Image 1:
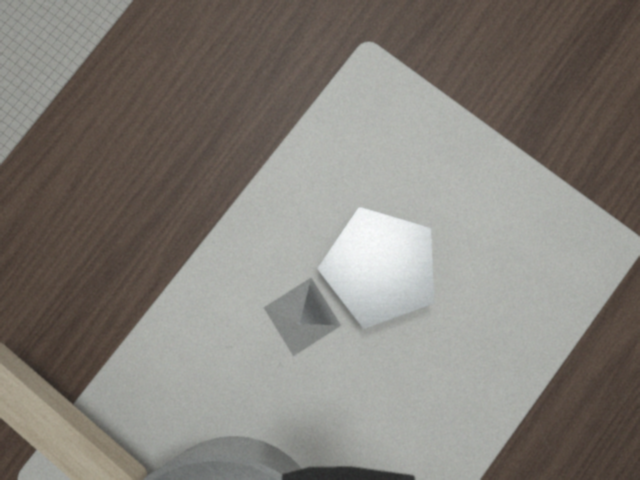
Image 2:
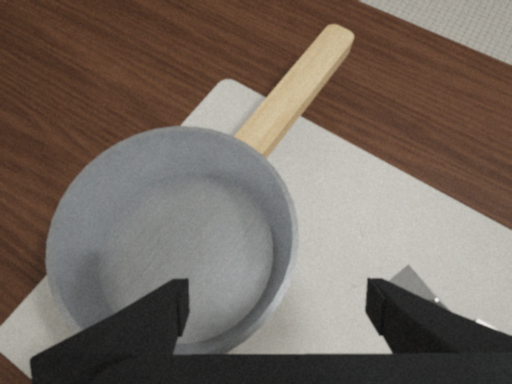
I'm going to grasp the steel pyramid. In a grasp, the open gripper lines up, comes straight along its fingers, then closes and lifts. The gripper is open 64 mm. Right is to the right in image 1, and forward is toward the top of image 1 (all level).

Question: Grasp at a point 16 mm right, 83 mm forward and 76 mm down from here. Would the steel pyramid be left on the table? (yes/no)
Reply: yes

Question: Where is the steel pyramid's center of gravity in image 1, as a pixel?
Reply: [301, 318]
